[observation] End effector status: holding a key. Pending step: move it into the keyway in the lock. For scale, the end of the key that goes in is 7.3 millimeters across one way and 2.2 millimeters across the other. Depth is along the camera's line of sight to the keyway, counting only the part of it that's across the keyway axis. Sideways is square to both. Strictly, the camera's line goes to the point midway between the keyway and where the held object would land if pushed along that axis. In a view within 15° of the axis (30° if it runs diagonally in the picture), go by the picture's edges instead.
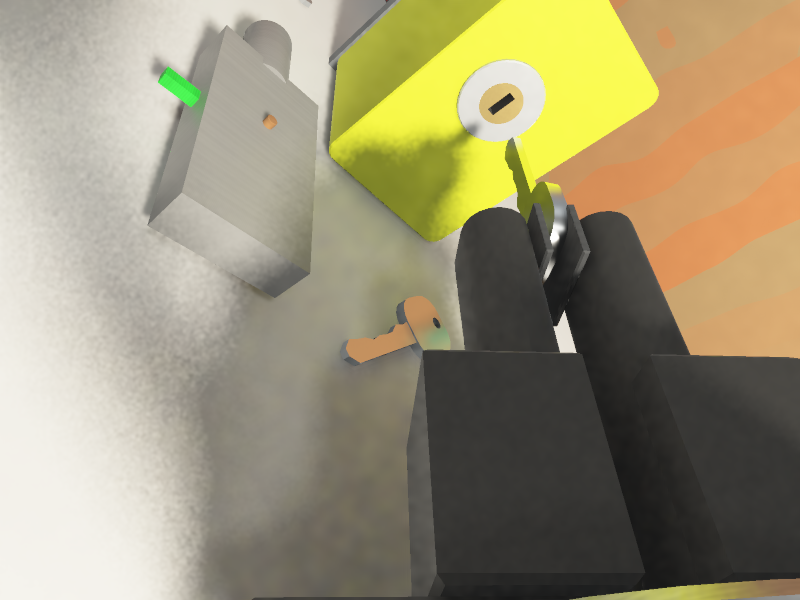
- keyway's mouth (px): (501, 104)
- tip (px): (510, 144)
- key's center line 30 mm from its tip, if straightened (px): (529, 214)
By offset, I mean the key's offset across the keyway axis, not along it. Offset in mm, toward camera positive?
-1 mm
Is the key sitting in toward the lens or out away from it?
out
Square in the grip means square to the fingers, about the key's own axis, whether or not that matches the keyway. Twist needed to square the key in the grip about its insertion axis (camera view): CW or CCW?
CCW
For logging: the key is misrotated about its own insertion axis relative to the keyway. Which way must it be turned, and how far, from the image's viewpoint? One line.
clockwise 36.1 degrees
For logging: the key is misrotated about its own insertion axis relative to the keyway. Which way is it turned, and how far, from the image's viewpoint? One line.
counterclockwise 36.1 degrees
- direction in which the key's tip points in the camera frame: [0.02, -0.67, 0.75]
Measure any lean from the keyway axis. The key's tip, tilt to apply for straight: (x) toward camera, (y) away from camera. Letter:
x
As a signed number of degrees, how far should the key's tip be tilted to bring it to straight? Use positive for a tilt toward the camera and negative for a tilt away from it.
+7.7°
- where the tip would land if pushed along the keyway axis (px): (500, 108)
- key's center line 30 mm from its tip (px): (527, 201)
